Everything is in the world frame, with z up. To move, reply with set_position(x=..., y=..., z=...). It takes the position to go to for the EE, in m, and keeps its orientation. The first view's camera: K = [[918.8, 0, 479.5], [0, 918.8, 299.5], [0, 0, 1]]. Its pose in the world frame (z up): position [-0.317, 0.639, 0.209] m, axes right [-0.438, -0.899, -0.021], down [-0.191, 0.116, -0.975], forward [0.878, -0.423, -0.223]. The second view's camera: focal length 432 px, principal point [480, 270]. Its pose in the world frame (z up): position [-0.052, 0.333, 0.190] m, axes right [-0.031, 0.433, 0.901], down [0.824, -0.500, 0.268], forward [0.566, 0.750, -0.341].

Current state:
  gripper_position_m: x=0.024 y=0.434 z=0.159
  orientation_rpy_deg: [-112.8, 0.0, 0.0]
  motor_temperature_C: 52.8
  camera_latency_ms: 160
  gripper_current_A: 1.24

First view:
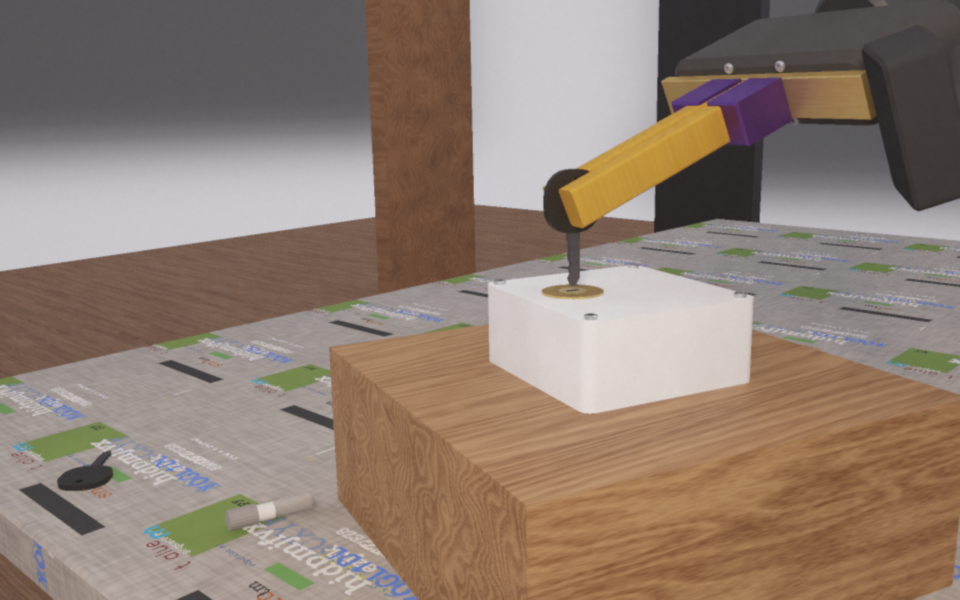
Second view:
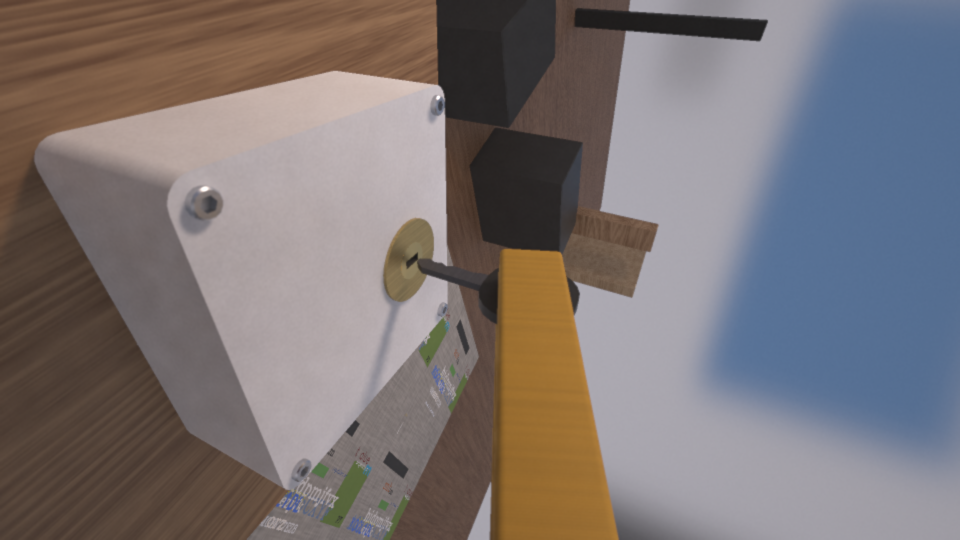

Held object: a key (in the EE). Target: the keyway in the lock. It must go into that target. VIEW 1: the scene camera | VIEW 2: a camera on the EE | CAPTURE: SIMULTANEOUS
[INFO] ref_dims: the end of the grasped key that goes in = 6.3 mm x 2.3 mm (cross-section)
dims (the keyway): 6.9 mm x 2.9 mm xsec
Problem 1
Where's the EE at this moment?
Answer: x=0.024 y=0.434 z=0.159

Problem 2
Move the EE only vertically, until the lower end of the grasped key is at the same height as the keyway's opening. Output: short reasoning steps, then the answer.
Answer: Now at x=0.024 y=0.434 z=0.159
Move by x=0.000 y=0.000 z=-0.003
x: 0.024 + 0.000 = 0.024
y: 0.434 + 0.000 = 0.434
z: 0.159 - 0.003 = 0.156
Final answer: set_position(x=0.024, y=0.434, z=0.156)

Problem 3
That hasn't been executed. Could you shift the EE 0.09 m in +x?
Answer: set_position(x=0.114, y=0.434, z=0.159)
